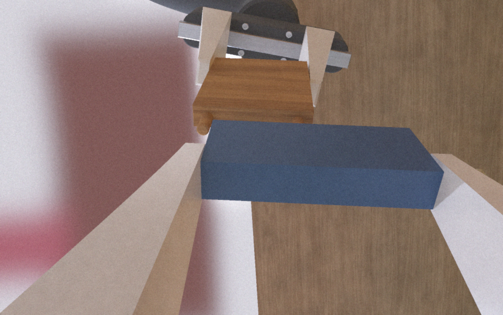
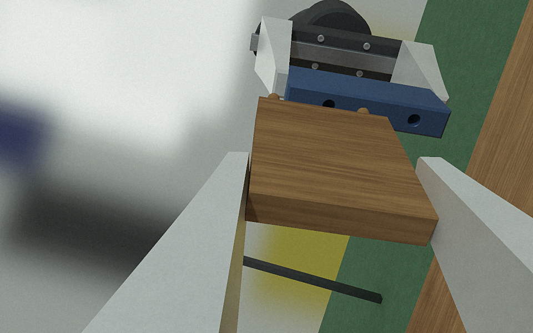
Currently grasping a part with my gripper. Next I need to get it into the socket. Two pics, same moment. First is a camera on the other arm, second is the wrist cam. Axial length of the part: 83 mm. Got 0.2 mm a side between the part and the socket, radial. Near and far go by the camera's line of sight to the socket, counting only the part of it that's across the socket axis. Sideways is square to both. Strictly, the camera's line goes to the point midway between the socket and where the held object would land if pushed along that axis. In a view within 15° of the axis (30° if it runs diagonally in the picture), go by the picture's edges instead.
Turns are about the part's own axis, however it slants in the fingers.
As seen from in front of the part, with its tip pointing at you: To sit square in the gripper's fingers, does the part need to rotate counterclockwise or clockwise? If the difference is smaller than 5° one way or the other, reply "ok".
Clockwise
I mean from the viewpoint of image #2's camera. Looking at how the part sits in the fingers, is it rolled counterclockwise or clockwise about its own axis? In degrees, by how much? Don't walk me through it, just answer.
8° clockwise
